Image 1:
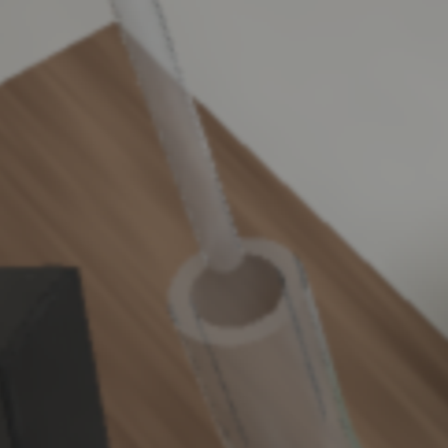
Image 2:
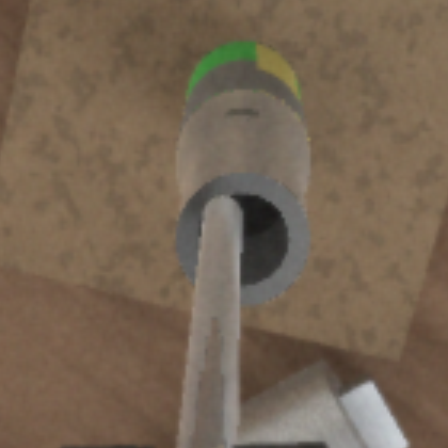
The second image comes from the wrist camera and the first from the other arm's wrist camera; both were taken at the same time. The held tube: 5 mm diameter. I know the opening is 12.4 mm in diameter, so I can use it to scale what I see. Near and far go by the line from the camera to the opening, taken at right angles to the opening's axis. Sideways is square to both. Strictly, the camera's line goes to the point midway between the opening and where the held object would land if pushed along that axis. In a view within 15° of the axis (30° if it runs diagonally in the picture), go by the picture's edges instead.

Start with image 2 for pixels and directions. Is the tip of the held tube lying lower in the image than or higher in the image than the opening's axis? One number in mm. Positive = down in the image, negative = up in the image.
-3.7
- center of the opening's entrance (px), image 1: [237, 290]
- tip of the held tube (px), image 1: [224, 257]
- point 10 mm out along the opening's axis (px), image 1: [219, 239]
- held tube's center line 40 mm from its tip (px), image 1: [140, 19]
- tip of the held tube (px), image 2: [222, 215]
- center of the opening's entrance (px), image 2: [242, 240]
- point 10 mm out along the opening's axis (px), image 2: [242, 257]
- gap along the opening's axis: 1.7 mm
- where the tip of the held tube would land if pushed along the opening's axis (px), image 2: [222, 212]
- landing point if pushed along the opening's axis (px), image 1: [227, 266]
